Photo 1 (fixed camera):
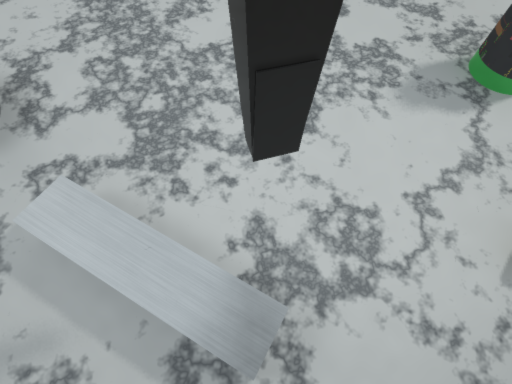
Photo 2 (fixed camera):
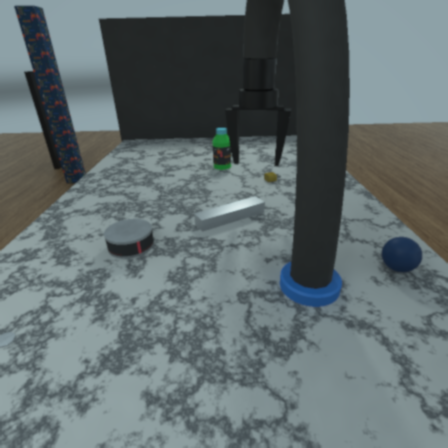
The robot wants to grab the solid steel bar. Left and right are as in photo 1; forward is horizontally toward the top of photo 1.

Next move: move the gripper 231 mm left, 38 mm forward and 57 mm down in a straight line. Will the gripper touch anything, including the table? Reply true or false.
false
